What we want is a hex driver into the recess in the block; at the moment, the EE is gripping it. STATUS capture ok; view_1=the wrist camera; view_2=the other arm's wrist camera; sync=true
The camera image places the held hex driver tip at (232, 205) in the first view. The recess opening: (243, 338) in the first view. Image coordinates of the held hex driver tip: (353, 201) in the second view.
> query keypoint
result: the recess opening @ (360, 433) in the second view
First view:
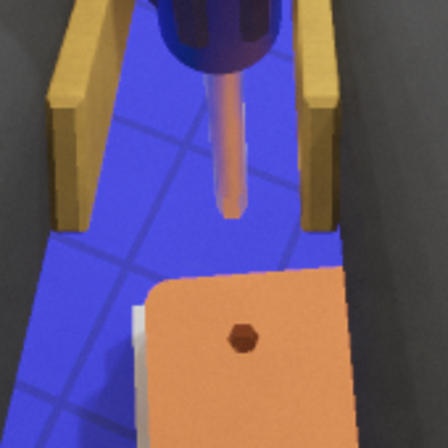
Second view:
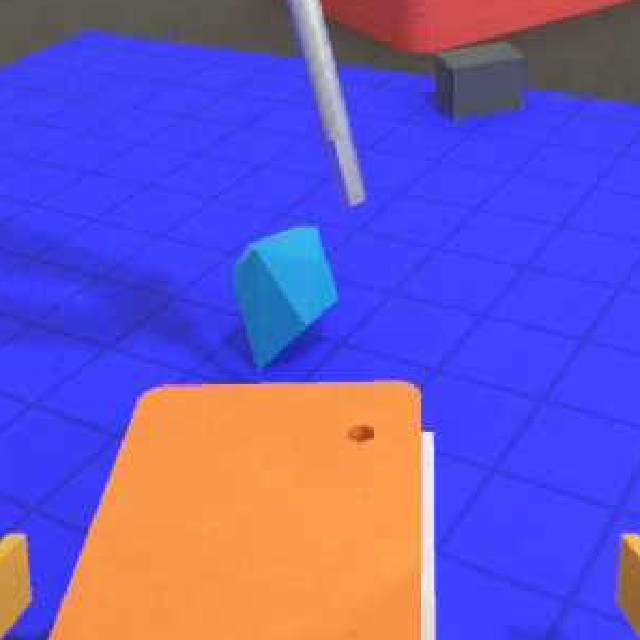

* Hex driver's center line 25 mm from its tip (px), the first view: (228, 142)
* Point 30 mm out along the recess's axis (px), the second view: (348, 276)
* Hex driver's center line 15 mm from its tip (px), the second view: (327, 97)
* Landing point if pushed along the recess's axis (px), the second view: (369, 423)
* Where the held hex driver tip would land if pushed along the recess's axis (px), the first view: (225, 331)

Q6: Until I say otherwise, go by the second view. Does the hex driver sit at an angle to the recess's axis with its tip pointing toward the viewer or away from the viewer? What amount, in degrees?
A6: 4 degrees toward

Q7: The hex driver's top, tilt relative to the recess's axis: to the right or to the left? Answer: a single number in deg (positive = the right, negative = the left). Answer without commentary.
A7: -10

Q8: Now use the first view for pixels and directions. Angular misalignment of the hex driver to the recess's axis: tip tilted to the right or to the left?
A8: Right
